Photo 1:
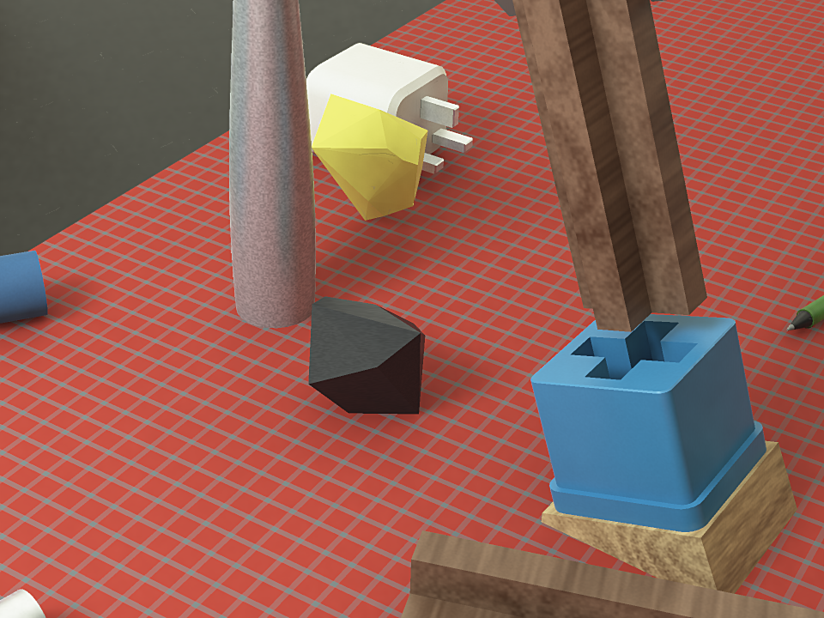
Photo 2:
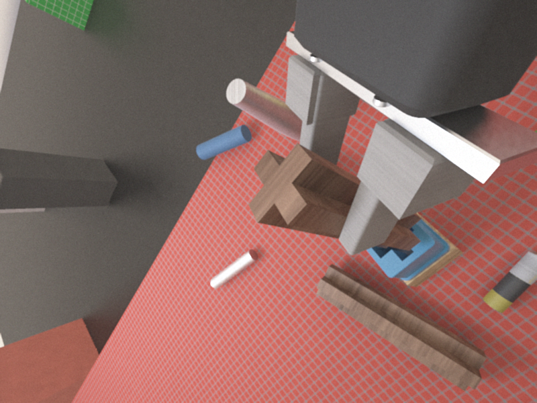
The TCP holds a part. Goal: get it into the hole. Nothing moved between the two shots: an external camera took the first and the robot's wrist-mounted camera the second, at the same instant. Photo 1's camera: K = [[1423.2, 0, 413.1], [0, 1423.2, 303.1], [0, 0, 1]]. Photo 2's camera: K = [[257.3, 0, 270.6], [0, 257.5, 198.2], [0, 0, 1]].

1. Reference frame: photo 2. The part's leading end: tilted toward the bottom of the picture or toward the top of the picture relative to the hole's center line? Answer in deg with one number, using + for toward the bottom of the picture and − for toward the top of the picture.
-1

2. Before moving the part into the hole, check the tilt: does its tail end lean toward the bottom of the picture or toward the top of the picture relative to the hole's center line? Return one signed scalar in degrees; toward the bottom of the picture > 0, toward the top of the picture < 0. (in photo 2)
1

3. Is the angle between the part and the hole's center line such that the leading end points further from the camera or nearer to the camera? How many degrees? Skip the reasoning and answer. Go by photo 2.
0°

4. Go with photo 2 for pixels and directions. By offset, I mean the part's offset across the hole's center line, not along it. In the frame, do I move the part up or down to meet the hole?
down

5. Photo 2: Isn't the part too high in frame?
Yes

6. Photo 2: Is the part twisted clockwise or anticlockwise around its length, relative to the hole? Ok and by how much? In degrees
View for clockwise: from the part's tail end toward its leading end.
Clockwise, 1°

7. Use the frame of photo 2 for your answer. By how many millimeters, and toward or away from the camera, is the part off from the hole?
4.6 mm toward the camera.

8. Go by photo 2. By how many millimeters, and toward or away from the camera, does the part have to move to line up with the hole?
4.6 mm away from the camera.

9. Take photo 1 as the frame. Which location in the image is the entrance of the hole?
[632, 349]

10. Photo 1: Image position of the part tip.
[644, 302]

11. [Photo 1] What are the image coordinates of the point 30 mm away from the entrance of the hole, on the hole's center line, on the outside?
[610, 247]

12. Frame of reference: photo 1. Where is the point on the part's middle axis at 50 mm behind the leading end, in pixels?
[607, 131]

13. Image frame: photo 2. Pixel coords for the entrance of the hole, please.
[392, 239]

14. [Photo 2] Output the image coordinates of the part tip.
[398, 228]

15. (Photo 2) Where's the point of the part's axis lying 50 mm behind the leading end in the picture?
[369, 218]

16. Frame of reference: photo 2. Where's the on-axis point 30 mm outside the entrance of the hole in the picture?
[376, 234]

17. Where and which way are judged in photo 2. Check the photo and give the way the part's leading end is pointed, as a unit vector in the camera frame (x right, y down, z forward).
[0.69, 0.21, 0.69]

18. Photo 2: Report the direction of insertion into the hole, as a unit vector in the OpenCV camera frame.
[0.69, 0.23, 0.69]

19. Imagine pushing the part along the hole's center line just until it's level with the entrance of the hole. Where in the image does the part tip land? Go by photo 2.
[402, 230]

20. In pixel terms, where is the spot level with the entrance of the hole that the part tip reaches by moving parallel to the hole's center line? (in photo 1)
[650, 331]
